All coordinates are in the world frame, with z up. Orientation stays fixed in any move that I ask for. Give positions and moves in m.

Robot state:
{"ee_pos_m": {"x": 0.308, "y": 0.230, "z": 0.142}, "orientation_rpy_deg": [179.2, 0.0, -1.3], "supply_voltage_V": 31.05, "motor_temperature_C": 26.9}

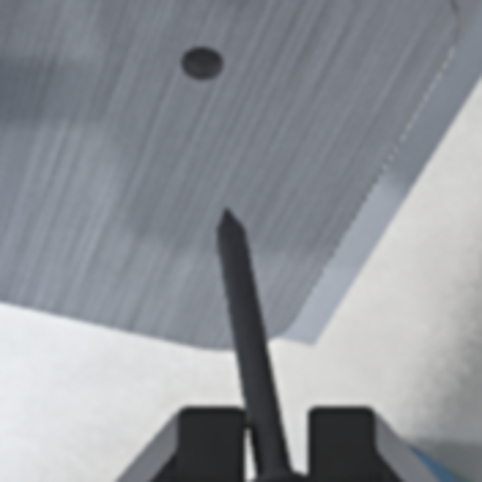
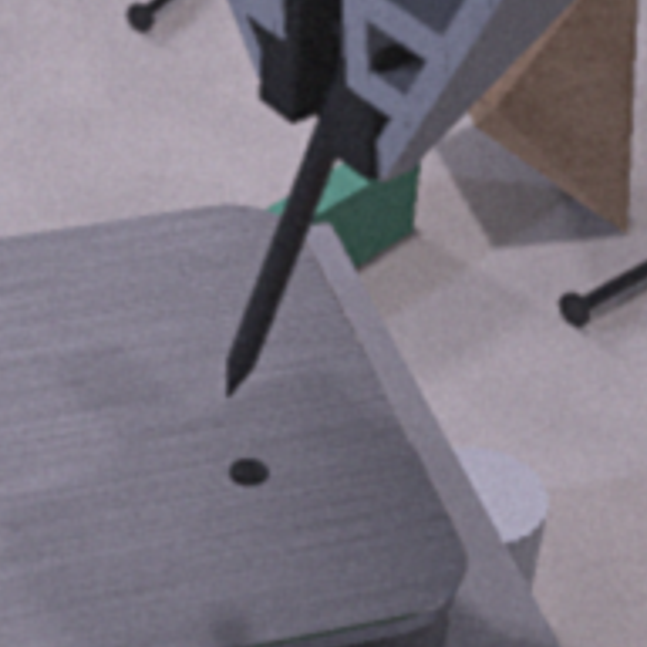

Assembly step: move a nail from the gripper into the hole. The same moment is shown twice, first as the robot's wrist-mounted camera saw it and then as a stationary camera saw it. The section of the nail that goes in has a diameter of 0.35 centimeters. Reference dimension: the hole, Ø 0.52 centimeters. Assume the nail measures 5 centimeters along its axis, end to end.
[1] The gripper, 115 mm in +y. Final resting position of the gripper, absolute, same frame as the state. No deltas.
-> {"x": 0.308, "y": 0.345, "z": 0.142}

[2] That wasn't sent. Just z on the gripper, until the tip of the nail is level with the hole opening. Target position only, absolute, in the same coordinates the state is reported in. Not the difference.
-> {"x": 0.308, "y": 0.230, "z": 0.124}
